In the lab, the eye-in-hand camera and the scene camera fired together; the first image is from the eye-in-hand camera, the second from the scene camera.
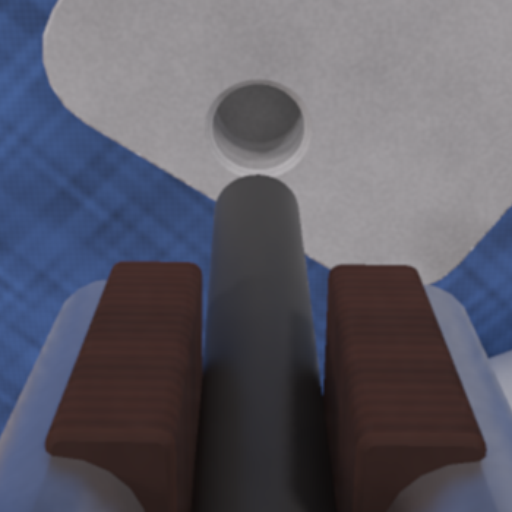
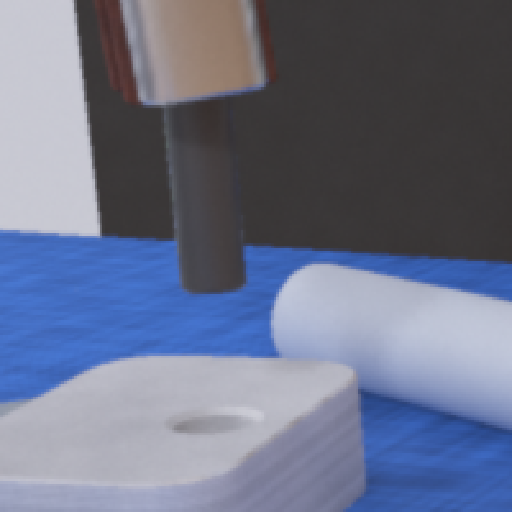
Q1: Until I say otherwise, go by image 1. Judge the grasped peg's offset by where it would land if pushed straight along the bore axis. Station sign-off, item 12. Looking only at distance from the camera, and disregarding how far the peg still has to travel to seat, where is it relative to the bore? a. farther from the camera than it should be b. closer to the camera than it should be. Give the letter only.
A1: a

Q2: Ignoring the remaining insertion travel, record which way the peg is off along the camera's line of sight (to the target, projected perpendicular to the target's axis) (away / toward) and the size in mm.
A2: Away, 2 mm

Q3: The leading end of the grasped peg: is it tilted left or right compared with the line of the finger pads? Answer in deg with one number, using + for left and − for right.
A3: 1

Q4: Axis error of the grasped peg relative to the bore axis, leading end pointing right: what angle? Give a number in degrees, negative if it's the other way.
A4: -1

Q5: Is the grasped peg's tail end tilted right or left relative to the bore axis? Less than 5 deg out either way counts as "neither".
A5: neither

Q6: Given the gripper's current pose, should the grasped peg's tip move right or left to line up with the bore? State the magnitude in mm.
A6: 0 mm
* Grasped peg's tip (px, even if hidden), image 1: (256, 209)
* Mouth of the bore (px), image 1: (258, 130)
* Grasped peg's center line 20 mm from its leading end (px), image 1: (259, 307)
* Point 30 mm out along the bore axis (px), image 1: (256, 234)
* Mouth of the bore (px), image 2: (214, 419)
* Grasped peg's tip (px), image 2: (214, 289)
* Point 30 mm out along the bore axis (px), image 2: (195, 228)
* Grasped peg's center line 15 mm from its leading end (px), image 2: (205, 190)
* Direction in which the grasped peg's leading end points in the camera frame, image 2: [0.03, 0.95, 0.32]
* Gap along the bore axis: 21 mm
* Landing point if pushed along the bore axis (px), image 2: (226, 418)
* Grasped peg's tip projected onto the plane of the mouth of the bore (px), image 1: (257, 142)
